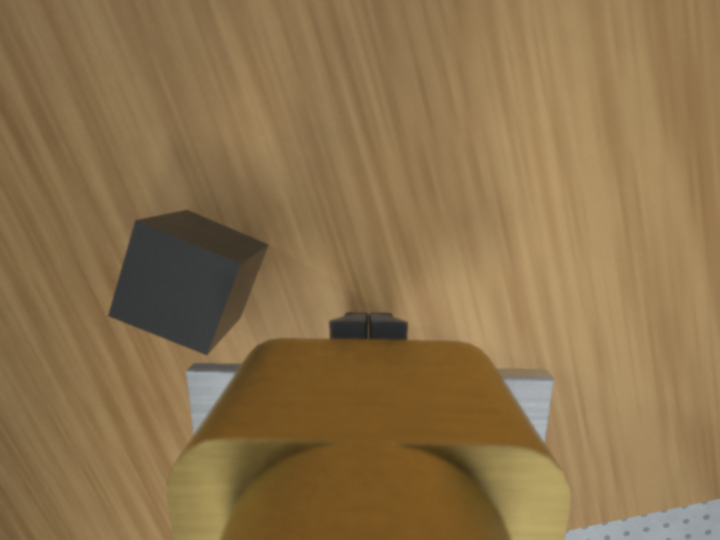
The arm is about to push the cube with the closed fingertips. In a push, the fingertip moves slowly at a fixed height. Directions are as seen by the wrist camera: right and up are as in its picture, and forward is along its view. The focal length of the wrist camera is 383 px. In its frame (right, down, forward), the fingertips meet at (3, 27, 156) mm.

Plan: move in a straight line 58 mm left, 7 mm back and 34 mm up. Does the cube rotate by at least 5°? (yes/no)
yes

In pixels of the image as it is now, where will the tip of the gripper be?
(219, 250)

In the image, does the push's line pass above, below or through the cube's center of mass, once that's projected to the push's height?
Above it
